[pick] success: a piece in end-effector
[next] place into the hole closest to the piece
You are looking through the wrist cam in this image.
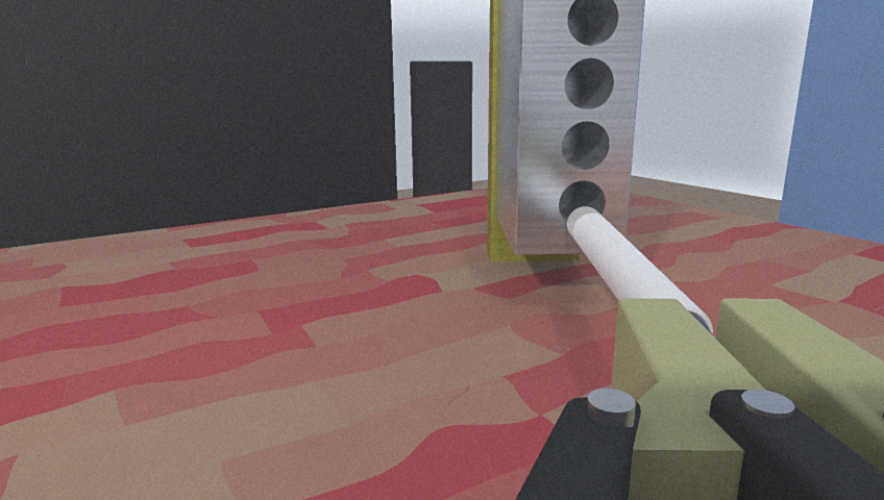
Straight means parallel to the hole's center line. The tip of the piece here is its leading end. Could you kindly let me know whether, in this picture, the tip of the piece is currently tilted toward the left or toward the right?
The tip is tilted toward the right.

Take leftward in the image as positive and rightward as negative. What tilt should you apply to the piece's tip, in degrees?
3°

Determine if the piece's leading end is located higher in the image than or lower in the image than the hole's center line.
Lower

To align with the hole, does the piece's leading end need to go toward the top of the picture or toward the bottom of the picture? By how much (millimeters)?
Up, 5.9 mm

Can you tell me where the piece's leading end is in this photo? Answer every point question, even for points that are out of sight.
(583,222)

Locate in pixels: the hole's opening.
(582,203)

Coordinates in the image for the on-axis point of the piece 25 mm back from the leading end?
(602,244)

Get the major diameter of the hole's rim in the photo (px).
48 px

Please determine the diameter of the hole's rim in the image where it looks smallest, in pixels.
44 px

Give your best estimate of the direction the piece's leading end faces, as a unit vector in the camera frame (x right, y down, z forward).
[0.03, -0.28, 0.96]

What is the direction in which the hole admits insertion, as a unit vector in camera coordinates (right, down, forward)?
[-0.02, -0.28, 0.96]

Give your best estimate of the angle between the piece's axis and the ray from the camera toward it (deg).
18°

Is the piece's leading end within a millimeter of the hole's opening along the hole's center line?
Yes

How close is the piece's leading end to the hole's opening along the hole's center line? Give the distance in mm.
0.4 mm

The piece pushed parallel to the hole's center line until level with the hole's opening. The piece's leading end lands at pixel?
(583,222)

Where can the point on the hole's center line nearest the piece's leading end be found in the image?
(582,204)
